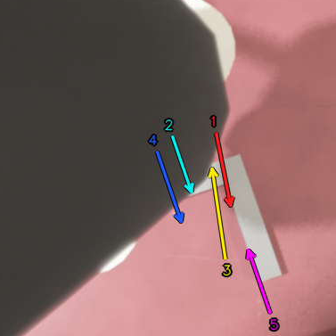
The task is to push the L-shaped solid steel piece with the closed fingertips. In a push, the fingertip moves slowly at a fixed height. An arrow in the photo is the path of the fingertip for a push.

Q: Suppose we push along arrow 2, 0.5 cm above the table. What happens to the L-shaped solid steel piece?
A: It slides, and turns counterclockwise by about 20° (seen from above).
